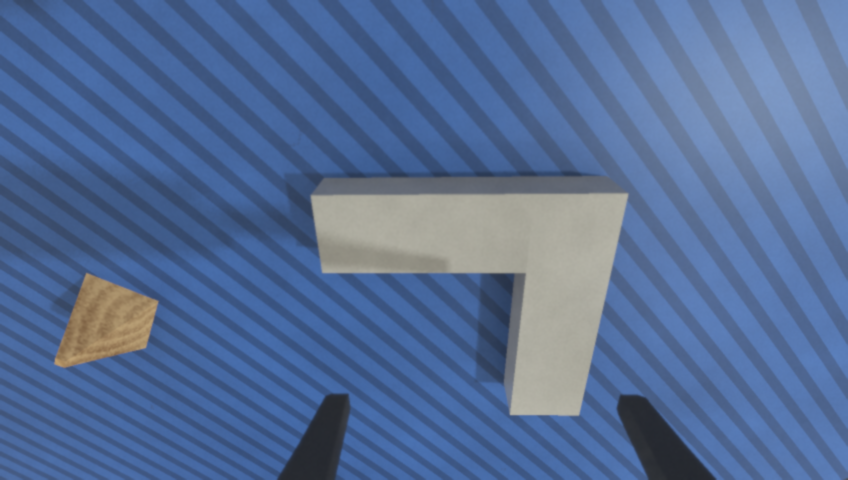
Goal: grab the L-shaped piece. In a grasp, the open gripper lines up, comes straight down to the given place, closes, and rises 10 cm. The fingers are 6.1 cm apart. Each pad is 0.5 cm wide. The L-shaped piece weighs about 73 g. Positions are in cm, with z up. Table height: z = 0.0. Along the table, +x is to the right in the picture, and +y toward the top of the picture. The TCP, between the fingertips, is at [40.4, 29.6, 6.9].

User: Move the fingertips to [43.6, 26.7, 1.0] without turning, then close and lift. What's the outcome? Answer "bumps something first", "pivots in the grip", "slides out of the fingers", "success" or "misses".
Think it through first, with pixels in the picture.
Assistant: Open fingertips: [466, 331] and [624, 331]
Their height above the table: 1.0 cm
Way in: clear.
The fingers overlap it by 0.8 cm from their tips.
Width at the pads: 2.7 cm
Once gripped, the pads press on it head-on.
Weight: about 73 g
Center of mass: [502, 274], 3.3 cm horizontally from the middle of where it's gripped
The pads can hold that.
Answer: success

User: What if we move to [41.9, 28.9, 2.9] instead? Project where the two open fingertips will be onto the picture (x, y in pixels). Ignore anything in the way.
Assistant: [420, 318] and [611, 317]

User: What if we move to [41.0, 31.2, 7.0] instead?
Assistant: [372, 350] and [665, 350]

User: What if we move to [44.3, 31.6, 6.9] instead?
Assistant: [529, 333] and [834, 333]

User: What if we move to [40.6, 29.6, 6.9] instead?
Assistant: [358, 400] and [627, 401]
